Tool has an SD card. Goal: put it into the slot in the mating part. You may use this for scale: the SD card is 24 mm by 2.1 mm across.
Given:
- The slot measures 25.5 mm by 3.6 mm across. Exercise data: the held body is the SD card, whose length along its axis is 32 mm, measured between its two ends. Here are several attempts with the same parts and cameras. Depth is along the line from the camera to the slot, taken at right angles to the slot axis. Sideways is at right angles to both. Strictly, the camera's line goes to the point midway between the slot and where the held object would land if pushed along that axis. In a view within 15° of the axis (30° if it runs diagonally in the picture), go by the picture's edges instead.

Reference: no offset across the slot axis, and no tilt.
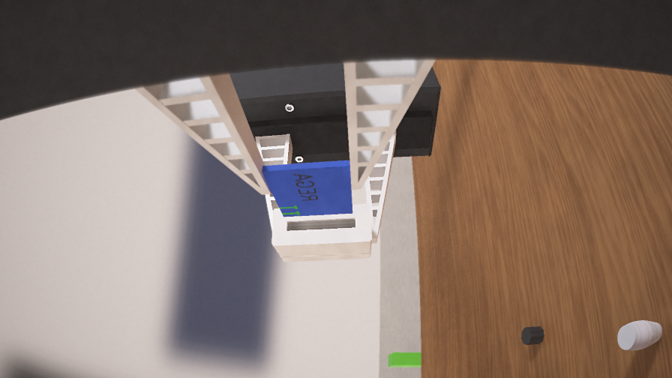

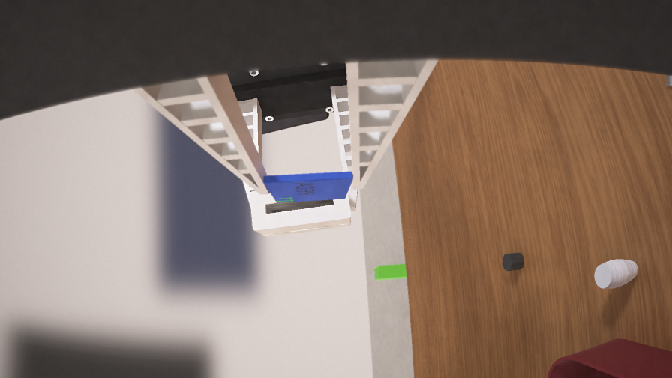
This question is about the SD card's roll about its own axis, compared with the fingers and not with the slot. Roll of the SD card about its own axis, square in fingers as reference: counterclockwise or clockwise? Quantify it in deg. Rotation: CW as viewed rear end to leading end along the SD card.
1° counterclockwise
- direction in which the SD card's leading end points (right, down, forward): [-0.05, 0.20, 0.98]
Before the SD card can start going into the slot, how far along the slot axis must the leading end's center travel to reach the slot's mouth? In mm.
Can't tell exactly from nearly end-on: roughly 3 to 18 mm. A side view would help.

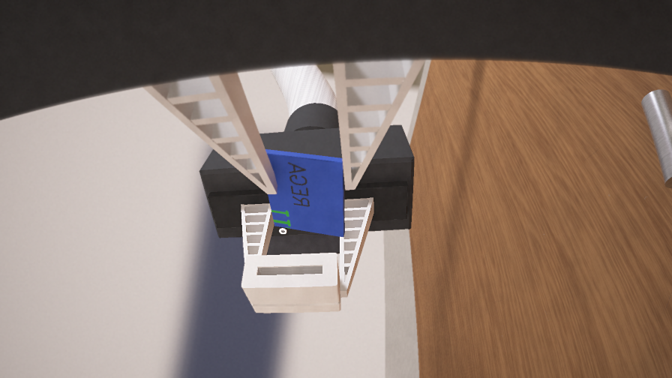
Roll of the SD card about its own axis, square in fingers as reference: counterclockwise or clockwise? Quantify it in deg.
13° clockwise
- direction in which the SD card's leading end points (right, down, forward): [0.02, 0.72, 0.70]
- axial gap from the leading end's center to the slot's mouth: 23.4 mm

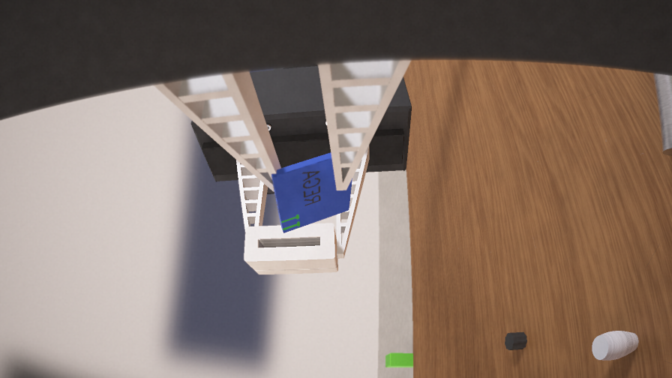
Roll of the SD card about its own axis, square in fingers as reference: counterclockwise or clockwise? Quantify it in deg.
22° counterclockwise
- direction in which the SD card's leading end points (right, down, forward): [-0.03, 0.56, 0.83]
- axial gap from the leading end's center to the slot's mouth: 23.5 mm

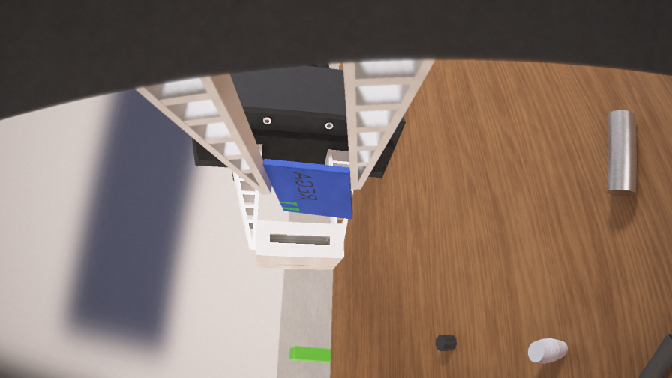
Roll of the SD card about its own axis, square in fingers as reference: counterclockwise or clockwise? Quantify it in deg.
11° clockwise
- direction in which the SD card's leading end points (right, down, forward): [0.06, 0.45, 0.89]
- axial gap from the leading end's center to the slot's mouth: 30.6 mm

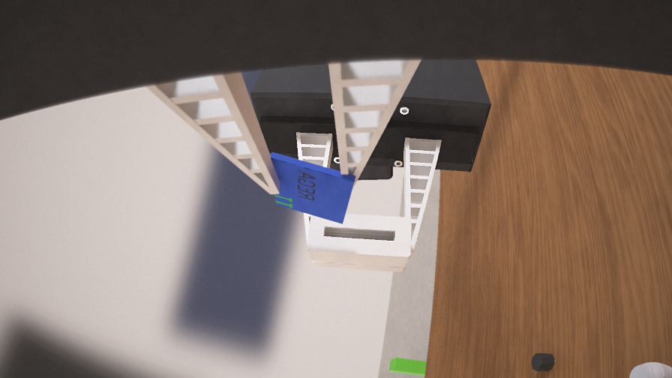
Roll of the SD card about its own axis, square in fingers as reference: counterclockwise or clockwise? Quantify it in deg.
18° clockwise
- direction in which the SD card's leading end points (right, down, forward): [-0.08, 0.44, 0.90]
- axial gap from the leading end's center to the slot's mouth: 8.9 mm

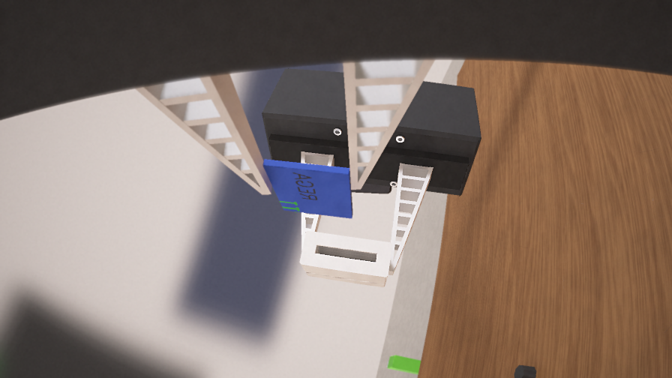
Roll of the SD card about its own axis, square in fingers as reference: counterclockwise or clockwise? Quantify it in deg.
11° clockwise
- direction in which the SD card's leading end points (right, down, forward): [0.07, 0.44, 0.90]
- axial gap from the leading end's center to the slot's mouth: 31.5 mm

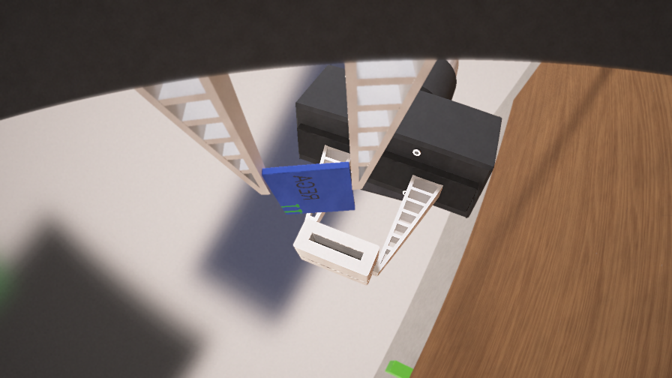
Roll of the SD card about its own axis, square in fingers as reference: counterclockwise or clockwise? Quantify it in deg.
0°
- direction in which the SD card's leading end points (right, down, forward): [0.10, 0.40, 0.91]
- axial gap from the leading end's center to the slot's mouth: 43.3 mm
